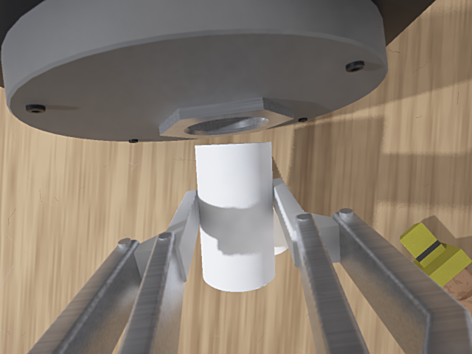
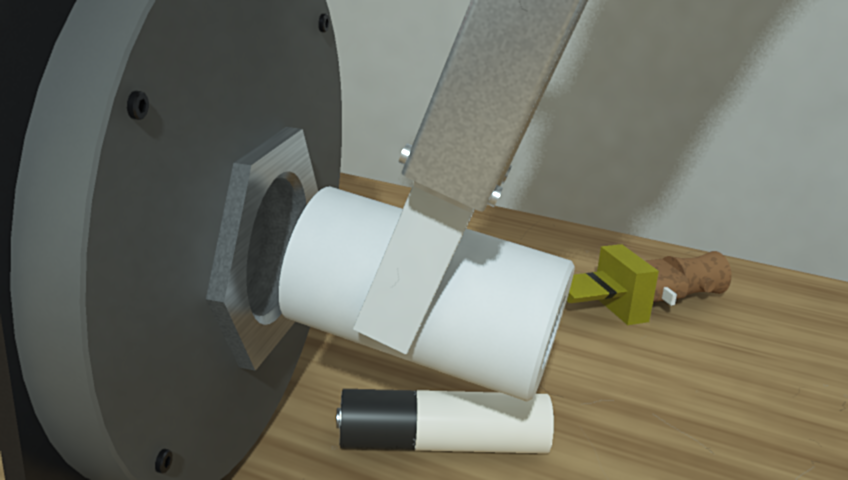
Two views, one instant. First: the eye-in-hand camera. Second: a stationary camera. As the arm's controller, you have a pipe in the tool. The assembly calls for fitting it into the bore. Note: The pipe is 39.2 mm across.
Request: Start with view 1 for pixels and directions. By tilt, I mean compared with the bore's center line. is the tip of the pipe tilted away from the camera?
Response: no
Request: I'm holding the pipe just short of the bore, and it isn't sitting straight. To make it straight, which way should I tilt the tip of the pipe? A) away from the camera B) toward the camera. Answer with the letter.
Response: A
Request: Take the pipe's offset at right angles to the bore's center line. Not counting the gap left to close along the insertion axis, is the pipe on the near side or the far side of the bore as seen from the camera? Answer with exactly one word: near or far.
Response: far
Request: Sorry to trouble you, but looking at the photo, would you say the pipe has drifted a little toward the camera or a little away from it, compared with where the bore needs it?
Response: away
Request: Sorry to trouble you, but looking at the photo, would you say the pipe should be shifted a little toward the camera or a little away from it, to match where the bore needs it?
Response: toward
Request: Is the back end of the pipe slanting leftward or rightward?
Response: It slants leftward.
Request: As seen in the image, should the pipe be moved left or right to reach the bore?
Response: Left
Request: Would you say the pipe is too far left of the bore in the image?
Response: No
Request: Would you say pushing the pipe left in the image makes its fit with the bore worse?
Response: No
